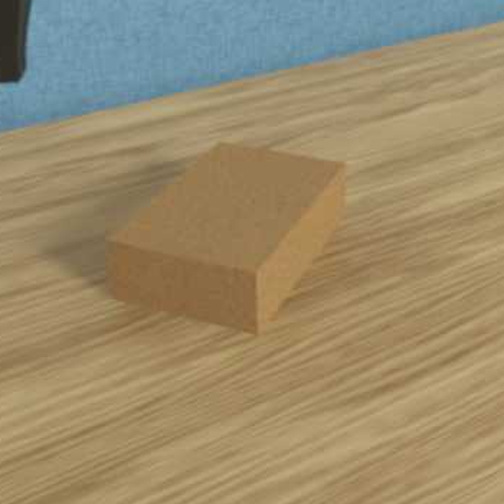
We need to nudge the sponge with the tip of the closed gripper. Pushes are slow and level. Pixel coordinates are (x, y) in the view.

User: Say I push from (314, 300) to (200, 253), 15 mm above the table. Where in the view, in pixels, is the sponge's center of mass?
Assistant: (236, 226)

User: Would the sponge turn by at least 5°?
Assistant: Yes.
